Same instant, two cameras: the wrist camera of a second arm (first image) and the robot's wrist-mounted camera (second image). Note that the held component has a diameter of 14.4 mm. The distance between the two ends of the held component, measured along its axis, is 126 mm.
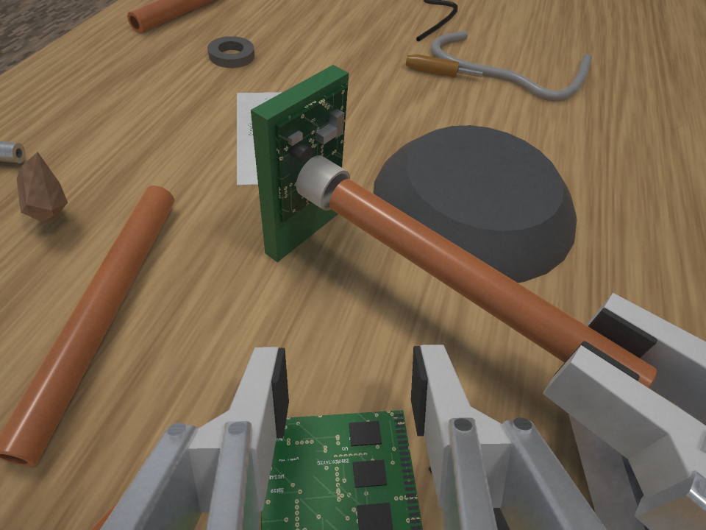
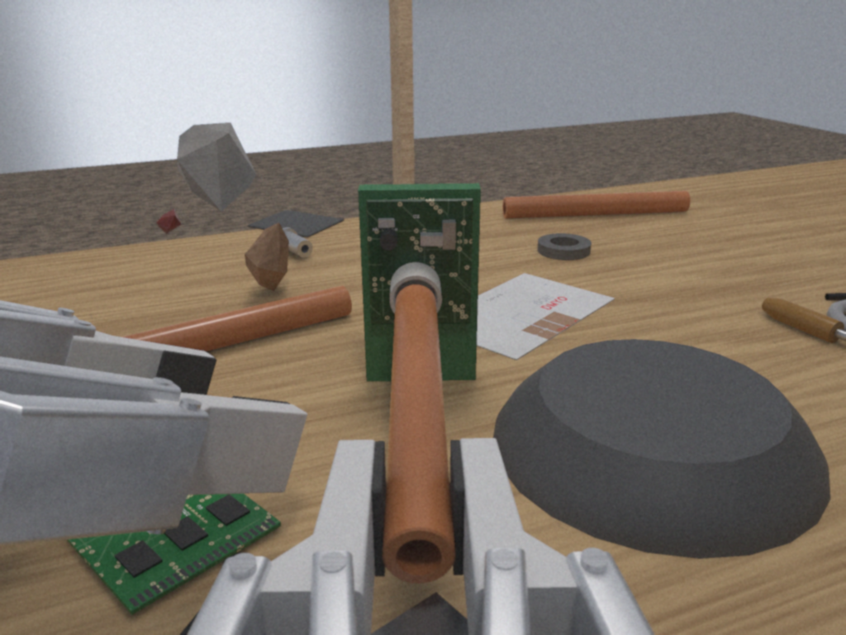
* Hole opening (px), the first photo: [335, 190]
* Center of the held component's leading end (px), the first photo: [340, 194]
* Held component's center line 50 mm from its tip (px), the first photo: [442, 259]
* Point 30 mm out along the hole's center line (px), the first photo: [394, 227]
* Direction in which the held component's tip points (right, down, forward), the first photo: [-0.77, -0.53, 0.36]
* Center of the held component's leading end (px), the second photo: [415, 303]
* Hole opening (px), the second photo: [415, 299]
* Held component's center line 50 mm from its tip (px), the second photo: [416, 371]
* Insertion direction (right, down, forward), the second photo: [-0.02, -0.41, 0.91]
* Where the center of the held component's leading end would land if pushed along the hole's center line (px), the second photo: [415, 300]
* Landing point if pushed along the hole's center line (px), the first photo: [335, 191]
